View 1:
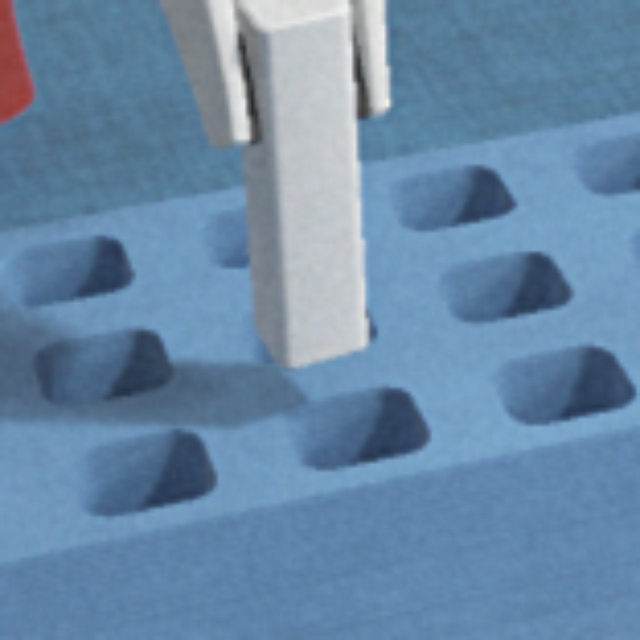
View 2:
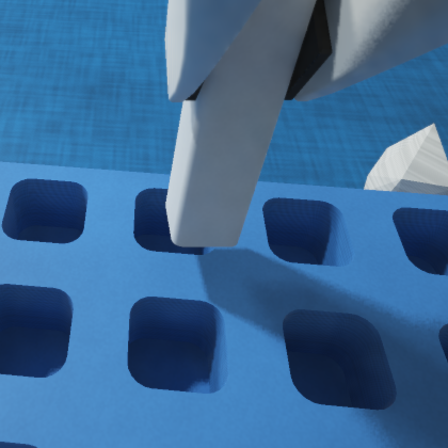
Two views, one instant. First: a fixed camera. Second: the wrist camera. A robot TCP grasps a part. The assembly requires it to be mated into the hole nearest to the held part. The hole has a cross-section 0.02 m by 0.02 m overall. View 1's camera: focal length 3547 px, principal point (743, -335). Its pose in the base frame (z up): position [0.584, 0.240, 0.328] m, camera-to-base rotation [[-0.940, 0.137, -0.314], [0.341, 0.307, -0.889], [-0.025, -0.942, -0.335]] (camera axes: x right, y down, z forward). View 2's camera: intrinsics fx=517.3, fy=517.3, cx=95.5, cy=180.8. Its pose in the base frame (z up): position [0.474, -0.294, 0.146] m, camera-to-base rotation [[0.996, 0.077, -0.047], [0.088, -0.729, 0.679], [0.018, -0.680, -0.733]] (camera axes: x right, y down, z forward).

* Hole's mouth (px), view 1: (356, 427)
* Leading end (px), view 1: (310, 336)
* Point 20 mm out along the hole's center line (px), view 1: (348, 308)
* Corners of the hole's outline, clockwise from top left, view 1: (275, 408), (404, 381), (439, 447), (306, 476)
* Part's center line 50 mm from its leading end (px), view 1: (293, 46)
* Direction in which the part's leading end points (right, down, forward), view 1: [0.00, 0.91, 0.42]
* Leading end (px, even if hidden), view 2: (200, 224)
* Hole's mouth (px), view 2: (174, 219)
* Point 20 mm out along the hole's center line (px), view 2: (186, 162)
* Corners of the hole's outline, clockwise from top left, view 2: (135, 186), (213, 192), (218, 256), (132, 249)
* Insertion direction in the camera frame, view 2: [-0.02, 0.68, 0.73]
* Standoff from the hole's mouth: 11 mm
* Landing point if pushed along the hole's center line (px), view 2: (192, 253)
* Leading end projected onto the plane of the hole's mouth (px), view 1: (315, 401)

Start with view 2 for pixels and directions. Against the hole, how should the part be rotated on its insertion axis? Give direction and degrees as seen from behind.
Clockwise 6°

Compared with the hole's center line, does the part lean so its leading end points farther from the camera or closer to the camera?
Closer

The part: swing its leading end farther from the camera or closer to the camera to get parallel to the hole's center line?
Farther

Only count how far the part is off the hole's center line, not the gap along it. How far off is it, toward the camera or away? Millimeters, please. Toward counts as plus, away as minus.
+9 mm

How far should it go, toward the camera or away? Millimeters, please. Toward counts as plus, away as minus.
-9 mm

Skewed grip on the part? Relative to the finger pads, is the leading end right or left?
Left

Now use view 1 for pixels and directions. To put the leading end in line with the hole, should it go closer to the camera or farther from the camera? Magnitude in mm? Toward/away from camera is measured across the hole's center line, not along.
Closer, 9 mm

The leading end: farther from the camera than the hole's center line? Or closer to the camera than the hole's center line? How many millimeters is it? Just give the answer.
Farther, 9 mm

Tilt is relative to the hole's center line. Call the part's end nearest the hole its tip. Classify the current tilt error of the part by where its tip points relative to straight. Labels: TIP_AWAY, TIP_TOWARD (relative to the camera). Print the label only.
TIP_AWAY
